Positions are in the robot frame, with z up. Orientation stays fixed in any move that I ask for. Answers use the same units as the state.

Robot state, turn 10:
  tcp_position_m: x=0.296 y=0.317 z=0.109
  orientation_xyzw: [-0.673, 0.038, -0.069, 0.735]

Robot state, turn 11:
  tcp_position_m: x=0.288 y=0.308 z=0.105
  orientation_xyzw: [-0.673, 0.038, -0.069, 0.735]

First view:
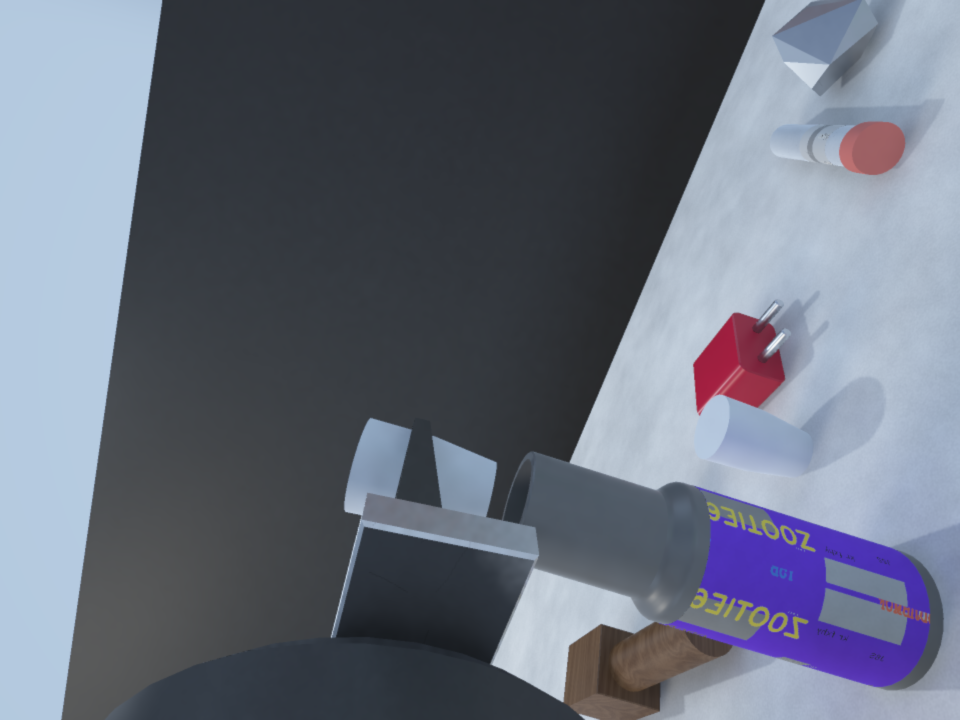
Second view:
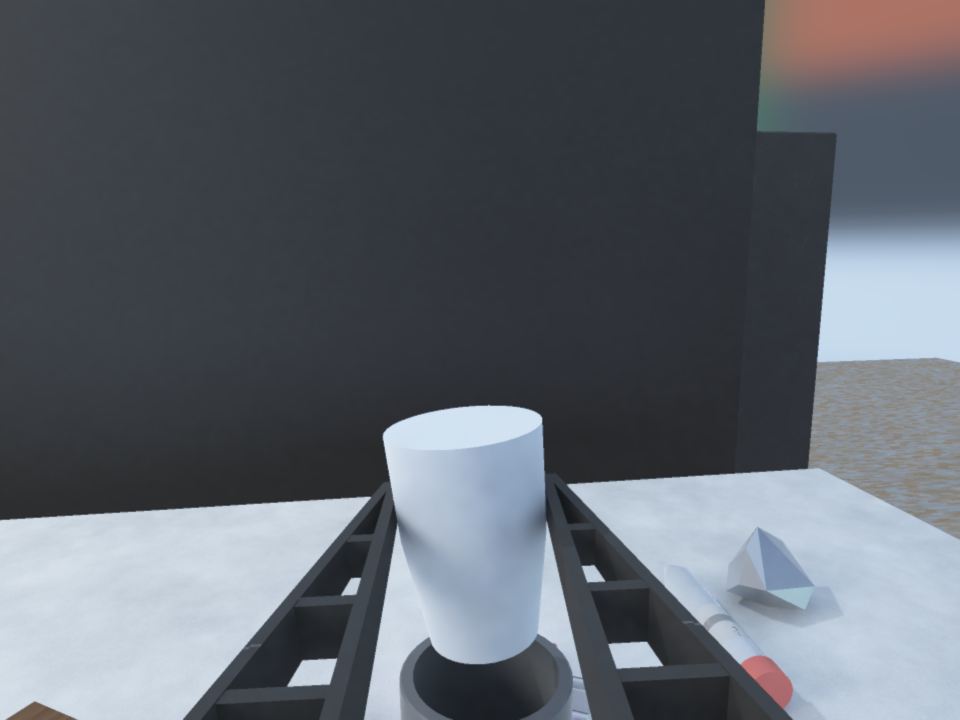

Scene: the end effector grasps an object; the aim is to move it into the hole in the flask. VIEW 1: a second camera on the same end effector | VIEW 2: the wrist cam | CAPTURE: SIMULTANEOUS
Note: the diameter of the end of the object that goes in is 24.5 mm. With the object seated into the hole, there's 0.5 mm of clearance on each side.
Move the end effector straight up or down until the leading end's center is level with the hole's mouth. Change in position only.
x=0.000 y=0.000 z=-0.008
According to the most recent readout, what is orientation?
[-0.673, 0.038, -0.069, 0.735]
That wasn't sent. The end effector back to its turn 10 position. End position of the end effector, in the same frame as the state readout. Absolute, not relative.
x=0.296 y=0.317 z=0.109
